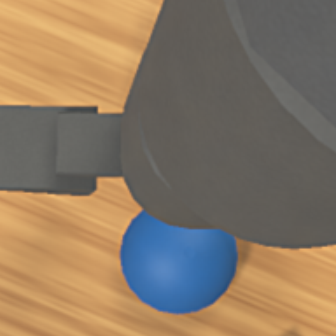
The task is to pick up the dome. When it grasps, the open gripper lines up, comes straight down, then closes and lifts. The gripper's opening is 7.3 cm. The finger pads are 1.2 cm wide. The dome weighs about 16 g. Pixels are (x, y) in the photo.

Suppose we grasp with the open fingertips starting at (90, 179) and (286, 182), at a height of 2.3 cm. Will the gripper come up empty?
Yes
